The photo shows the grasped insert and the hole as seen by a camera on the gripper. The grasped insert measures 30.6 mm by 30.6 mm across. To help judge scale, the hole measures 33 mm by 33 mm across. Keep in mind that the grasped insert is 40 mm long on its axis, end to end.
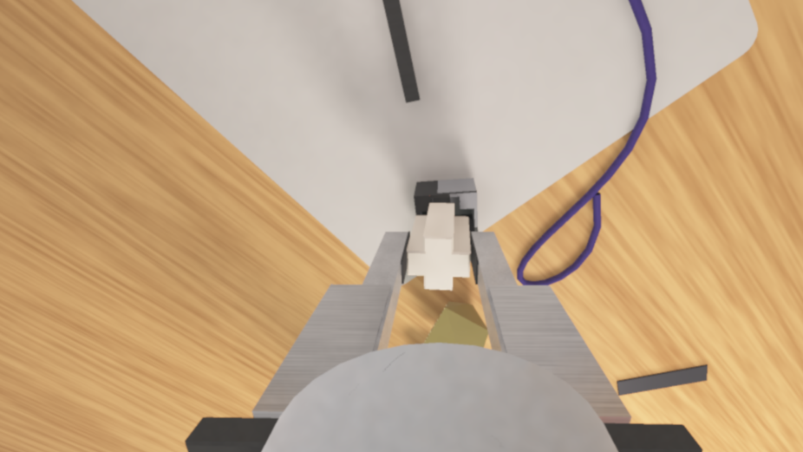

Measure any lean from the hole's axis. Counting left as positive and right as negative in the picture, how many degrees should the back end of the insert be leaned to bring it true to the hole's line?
-2.4°

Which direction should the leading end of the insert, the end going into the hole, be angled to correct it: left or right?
left

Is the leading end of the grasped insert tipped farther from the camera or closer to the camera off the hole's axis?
farther

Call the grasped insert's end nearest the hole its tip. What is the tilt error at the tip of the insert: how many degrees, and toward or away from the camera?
1.6° away from the camera

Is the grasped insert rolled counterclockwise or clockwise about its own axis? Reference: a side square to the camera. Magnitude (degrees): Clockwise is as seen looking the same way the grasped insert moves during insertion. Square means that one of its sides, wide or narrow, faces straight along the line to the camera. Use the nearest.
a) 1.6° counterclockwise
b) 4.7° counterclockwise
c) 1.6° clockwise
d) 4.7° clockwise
b

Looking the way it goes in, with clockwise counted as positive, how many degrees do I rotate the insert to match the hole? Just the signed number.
-4.3

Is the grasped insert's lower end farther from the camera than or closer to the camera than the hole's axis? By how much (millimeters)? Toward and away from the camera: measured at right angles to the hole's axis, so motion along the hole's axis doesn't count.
farther, 0.6 mm

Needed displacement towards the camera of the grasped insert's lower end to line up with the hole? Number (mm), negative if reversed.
+0.6

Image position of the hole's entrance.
[447, 222]

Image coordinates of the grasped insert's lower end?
[442, 226]

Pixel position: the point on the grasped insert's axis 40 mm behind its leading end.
[438, 264]

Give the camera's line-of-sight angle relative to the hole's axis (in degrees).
28.6°

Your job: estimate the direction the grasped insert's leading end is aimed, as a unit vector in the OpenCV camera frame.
[0.07, -0.42, 0.91]
